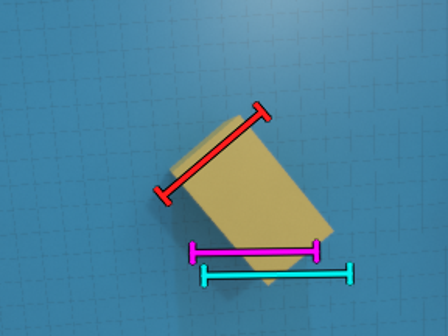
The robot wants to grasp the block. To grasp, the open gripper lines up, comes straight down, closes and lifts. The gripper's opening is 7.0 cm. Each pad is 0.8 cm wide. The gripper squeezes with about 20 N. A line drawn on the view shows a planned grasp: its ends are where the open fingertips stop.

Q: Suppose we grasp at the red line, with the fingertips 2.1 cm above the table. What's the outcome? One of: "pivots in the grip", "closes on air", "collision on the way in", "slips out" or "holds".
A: holds
